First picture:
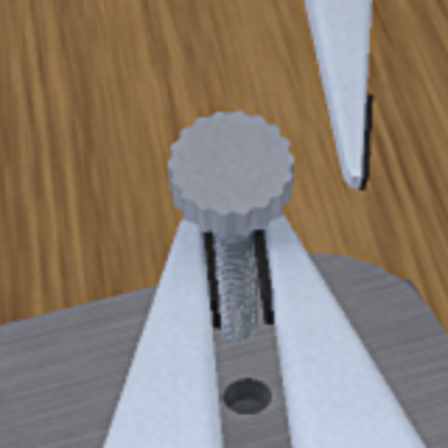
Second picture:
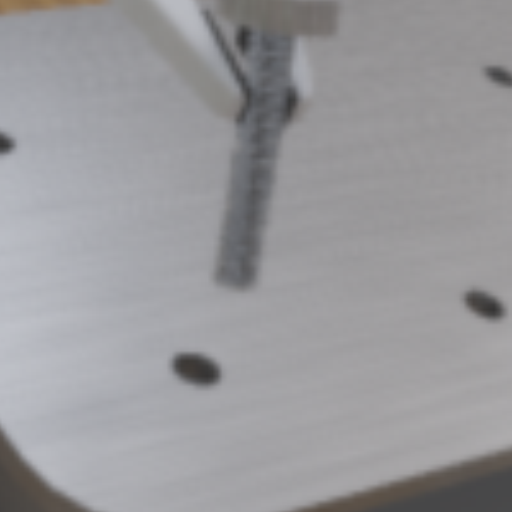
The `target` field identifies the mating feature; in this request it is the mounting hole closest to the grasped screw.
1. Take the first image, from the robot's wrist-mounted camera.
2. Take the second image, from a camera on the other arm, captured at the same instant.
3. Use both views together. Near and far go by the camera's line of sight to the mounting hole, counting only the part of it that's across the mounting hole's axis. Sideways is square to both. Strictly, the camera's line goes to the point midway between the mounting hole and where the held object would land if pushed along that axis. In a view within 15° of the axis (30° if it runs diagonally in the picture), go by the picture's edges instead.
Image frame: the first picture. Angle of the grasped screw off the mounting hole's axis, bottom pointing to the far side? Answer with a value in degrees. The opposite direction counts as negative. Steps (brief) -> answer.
Bottom at (235, 323)
30 mm back along its center line: (232, 200)
If it were straight, that would be at (228, 145)
The difference has a component of 46.5 px to the near side
At about 5.25 px/mm, that's 46.5 / 5.25 = 8.9 mm
Its top leans asin(8.9 / 30) = 17° that way, so its bottom points to the far side
Final answer: 17

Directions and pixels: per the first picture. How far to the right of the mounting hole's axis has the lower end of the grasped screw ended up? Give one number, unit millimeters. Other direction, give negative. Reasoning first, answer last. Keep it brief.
Bottom at (235, 323), mounting hole at (247, 396)
Gap along the axis ≈ 14.2 mm
Pushed straight in, it lands at (238, 397)
Its miss has a component of 9.6 px left
Scale that way ≈ 7.25 px/mm
Offset = 9.6 / 7.25 = 1.3 mm
Final answer: -1.3

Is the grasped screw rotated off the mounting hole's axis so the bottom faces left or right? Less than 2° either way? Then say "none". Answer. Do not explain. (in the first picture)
none

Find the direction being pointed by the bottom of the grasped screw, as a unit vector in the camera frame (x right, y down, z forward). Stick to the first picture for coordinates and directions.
[0.02, 0.59, 0.81]

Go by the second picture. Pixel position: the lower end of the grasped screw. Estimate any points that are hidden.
(234, 282)

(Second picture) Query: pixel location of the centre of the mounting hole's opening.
(196, 369)

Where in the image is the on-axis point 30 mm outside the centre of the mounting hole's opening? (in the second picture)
(259, 179)

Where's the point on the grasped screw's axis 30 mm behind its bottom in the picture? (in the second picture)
(272, 49)

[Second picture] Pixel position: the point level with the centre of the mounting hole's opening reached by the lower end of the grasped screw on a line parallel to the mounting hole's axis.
(205, 368)

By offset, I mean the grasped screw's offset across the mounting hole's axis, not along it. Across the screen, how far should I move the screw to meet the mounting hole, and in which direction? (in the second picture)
1.1 mm to the left

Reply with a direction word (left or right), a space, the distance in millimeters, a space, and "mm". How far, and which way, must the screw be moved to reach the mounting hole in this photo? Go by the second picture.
left 1.1 mm
